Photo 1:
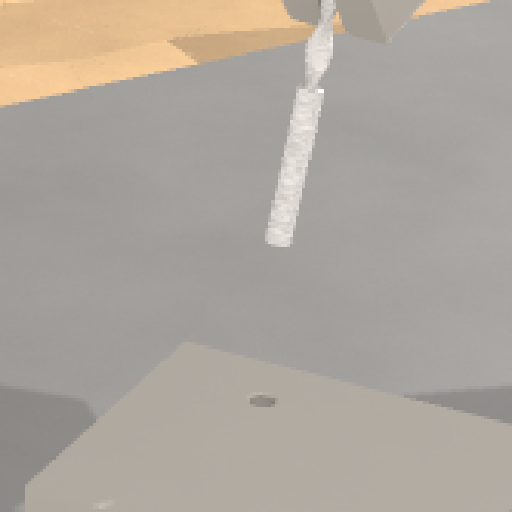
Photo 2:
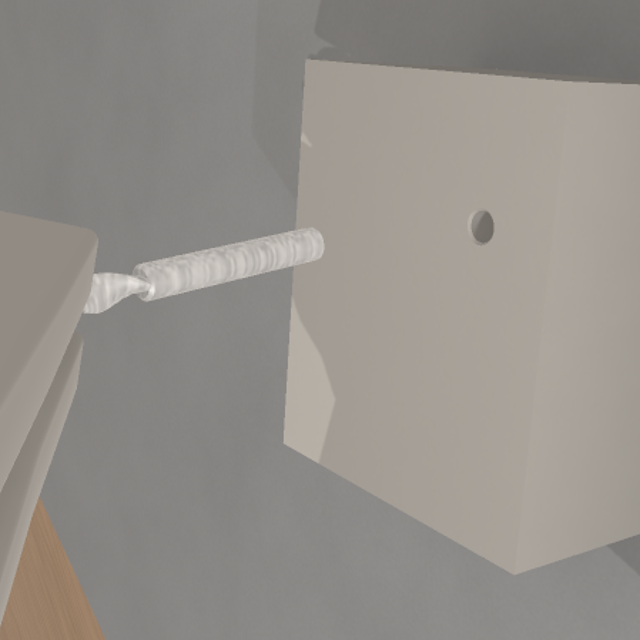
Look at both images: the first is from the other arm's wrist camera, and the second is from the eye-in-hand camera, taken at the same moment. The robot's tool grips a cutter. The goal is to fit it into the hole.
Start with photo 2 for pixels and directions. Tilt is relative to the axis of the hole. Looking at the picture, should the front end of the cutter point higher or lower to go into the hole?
lower
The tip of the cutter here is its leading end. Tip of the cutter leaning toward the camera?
No
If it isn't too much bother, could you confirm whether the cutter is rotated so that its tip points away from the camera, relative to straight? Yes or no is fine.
Yes
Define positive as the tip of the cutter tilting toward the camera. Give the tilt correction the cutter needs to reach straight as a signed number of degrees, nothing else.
7.1
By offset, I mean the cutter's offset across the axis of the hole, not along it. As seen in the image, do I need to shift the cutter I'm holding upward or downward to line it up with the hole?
upward
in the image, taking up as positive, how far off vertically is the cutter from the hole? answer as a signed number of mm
-0.6 mm
